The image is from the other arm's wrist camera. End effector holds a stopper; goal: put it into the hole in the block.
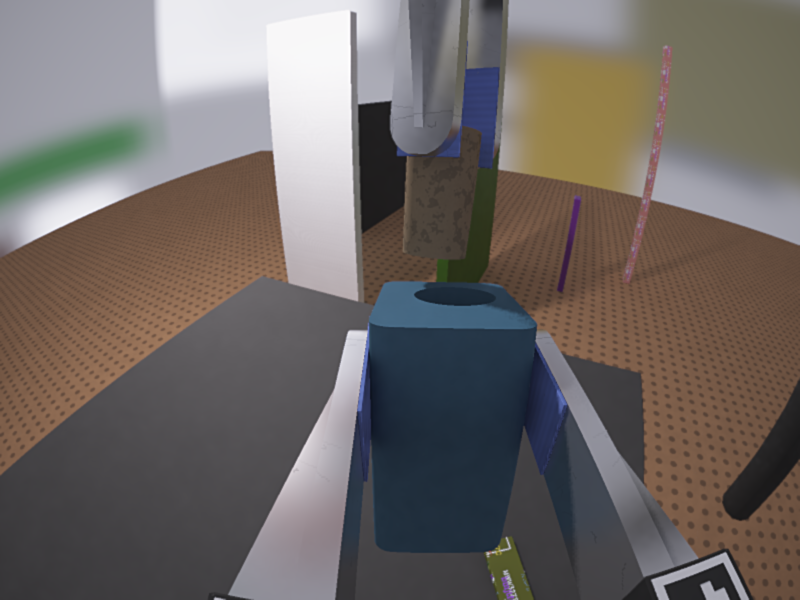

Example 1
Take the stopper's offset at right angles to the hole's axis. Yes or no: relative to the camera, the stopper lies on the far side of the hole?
Yes
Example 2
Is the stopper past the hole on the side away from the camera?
Yes
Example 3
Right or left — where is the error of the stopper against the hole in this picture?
Left
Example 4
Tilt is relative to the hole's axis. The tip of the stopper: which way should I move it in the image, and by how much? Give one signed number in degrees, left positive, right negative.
-4°
